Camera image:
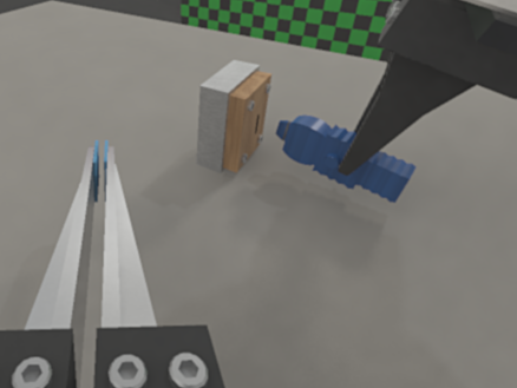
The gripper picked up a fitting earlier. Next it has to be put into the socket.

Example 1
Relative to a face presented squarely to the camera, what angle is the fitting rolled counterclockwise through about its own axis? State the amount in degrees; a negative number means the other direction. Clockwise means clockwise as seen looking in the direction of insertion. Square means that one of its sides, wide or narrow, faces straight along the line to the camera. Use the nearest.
+34

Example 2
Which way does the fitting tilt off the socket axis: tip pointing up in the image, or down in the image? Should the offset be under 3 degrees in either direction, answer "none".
up

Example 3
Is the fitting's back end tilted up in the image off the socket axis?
no
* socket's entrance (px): (257,123)
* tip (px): (277,127)
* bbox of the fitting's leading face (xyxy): [275, 120, 280, 134]
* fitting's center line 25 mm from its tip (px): (332,152)
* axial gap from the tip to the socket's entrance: 9.7 mm
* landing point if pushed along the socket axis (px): (257,121)
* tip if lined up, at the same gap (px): (277,129)
